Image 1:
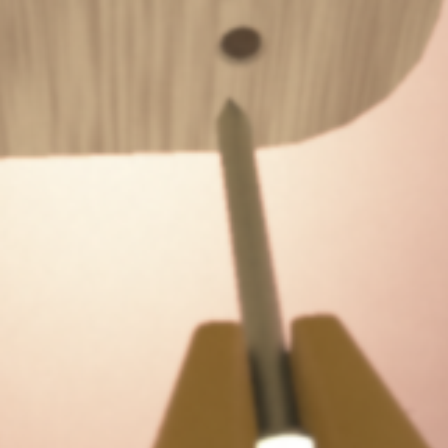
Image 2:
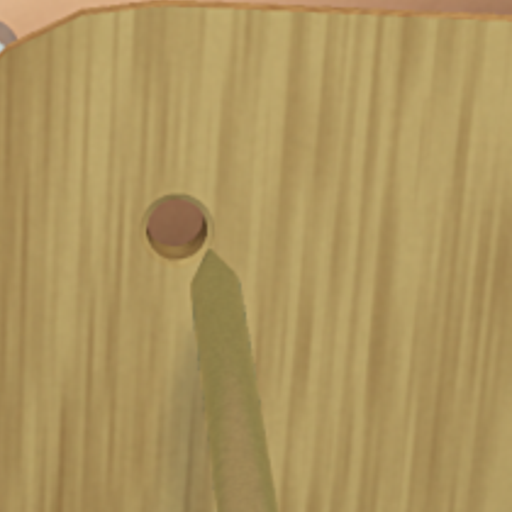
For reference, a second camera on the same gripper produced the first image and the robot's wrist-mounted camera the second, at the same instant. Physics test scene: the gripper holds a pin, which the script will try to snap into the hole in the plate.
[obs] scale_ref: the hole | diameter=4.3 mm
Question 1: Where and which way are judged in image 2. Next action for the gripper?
Swing the pin's back end 16.2° up in the image, pivoting on its leading end. Shift the pin 1.9 mm left. Then guide it straight in.
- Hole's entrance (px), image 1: [241, 46]
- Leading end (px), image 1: [229, 99]
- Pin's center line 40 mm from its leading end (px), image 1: [265, 348]
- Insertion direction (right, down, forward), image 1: [-0.06, -0.81, 0.59]
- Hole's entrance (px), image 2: [177, 231]
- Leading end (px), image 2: [210, 252]
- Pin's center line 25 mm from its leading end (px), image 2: [240, 460]
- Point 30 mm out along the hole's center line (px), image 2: [200, 333]
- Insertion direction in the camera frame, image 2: [-0.02, -0.37, 0.93]
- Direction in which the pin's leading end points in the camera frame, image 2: [-0.03, -0.61, 0.79]
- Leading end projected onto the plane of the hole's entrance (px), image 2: [204, 230]
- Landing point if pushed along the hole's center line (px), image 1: [223, 47]
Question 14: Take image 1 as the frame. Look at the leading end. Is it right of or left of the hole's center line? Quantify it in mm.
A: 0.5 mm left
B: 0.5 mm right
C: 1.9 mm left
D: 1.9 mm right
C
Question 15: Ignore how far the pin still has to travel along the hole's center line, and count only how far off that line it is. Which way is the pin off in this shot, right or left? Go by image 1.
It's off to the left.
